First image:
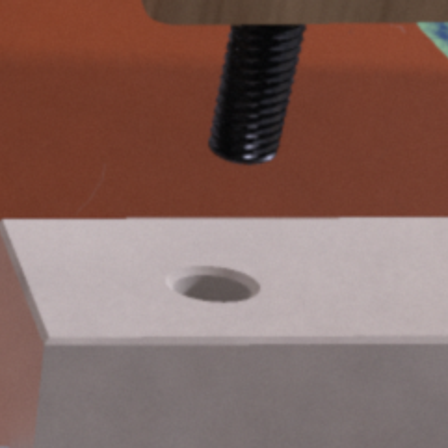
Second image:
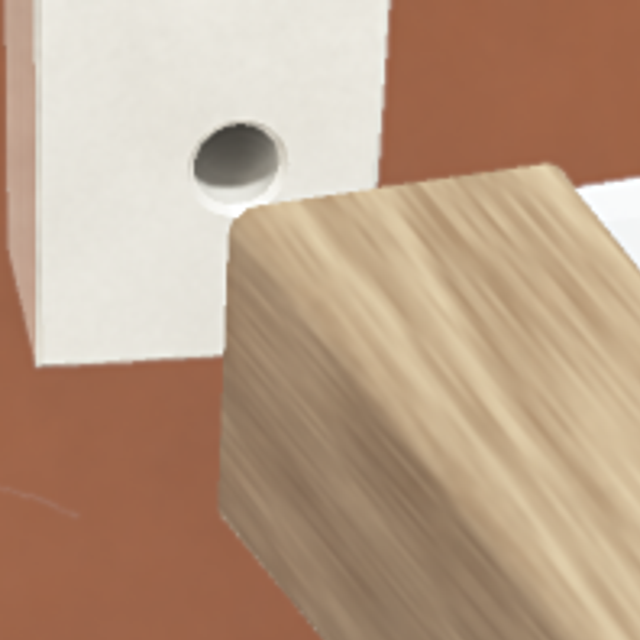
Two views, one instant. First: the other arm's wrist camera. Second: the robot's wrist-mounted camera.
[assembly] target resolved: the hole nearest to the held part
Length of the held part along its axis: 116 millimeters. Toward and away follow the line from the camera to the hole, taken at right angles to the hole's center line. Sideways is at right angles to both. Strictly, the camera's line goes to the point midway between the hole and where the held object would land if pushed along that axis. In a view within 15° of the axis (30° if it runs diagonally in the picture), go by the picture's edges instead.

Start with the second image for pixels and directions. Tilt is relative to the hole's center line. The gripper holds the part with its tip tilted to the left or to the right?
The tip is tilted to the left.
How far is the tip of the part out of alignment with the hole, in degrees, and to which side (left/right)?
10 degrees, left
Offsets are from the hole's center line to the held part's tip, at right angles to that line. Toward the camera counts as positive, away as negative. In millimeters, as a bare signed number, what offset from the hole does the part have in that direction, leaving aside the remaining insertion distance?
-1.2
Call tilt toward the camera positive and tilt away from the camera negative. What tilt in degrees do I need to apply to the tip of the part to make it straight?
-4°
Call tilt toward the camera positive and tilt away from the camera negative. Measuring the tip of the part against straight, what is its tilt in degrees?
+4°
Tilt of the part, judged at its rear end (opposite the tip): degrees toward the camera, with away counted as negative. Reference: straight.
-4°
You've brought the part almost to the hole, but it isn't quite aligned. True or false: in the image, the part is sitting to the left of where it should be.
False
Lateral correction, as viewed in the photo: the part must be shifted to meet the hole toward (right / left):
Left
